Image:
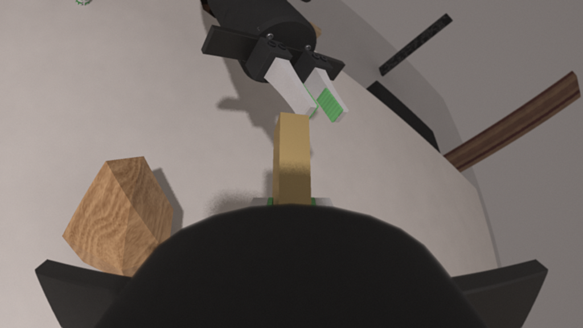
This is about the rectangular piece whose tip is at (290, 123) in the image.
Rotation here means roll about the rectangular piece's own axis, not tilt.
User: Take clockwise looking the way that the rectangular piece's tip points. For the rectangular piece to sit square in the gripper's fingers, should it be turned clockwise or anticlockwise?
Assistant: anticlockwise
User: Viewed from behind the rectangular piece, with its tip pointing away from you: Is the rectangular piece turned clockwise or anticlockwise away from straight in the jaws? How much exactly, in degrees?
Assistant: clockwise, 12 degrees
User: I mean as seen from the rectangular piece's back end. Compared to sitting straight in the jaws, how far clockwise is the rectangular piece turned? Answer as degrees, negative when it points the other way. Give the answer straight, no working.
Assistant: +12
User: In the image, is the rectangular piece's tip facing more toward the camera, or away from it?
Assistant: away
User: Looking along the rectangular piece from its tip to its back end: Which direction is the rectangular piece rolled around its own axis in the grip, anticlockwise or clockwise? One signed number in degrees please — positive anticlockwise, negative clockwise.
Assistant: +12
